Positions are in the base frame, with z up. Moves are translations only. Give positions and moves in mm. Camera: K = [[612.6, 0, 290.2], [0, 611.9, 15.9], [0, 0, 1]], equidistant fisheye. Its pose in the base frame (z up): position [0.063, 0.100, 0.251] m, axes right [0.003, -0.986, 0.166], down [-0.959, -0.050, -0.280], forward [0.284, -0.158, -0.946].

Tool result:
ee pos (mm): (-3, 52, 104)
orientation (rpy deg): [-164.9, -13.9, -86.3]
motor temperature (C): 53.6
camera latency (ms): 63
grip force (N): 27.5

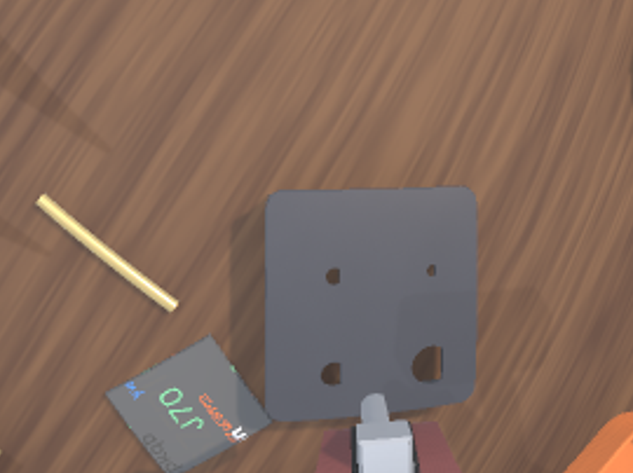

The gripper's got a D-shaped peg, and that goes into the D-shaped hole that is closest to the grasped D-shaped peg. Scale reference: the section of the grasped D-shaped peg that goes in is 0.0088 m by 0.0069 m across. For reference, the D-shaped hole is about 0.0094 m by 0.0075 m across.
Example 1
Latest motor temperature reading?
53.6 C
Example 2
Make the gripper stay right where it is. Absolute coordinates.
(-3, 52, 104)
